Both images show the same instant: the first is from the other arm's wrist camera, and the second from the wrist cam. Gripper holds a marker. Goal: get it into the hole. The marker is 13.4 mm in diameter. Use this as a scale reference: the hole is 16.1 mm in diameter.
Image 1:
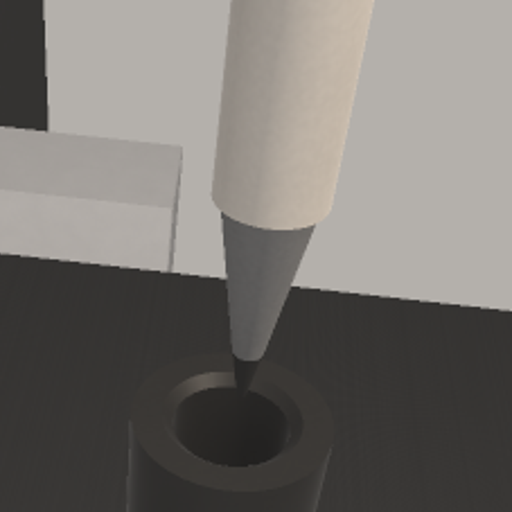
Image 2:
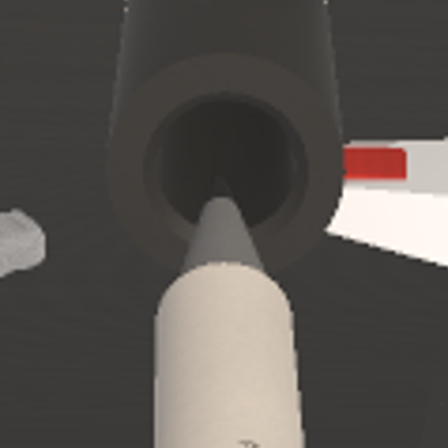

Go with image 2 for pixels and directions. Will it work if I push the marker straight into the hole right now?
Yes. It's lined up and straight, so slide it straight in.
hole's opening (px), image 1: [232, 416]
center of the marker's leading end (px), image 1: [241, 393]
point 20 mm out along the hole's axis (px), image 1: [250, 294]
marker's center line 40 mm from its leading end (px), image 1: [285, 106]
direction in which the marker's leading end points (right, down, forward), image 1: [-0.05, 0.74, 0.67]
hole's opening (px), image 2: [225, 174]
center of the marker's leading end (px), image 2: [219, 182]
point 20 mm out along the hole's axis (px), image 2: [225, 264]
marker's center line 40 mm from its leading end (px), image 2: [226, 385]
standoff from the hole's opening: 0.36 cm
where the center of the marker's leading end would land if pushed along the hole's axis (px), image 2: [219, 167]
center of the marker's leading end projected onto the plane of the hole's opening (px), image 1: [238, 413]
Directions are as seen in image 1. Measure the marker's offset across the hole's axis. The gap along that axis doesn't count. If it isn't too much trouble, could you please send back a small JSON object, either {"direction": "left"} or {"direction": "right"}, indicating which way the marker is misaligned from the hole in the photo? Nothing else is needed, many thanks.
{"direction": "right"}
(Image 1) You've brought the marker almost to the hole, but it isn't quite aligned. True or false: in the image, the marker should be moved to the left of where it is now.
True
